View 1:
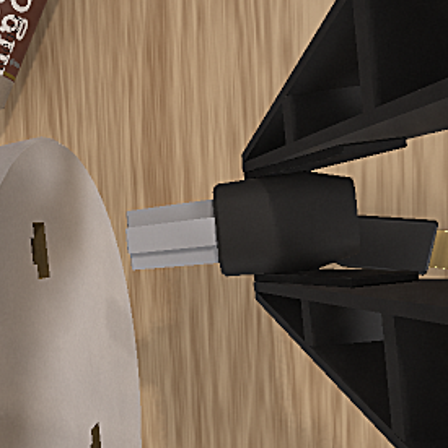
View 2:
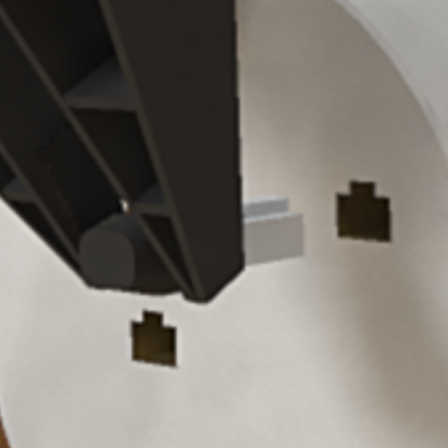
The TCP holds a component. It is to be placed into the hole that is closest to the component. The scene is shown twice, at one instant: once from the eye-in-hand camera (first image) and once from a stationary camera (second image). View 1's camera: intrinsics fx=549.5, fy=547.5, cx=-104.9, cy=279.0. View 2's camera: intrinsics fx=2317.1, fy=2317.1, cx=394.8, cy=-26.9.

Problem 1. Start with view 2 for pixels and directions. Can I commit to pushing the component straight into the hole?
Yes. It's lined up and straight, so push it straight in.
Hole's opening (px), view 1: (41, 250)
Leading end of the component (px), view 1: (132, 240)
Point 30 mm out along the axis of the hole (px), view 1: (195, 232)
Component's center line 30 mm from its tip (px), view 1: (320, 219)
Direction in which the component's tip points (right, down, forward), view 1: [-0.82, 0.08, 0.56]
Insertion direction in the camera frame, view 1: [-0.82, 0.08, 0.56]
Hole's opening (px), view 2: (363, 217)
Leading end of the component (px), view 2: (279, 231)
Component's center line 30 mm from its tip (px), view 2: (130, 256)
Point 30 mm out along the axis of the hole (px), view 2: (225, 240)
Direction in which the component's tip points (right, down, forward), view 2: [0.69, -0.04, 0.72]
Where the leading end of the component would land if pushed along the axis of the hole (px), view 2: (363, 218)
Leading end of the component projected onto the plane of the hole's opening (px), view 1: (41, 250)
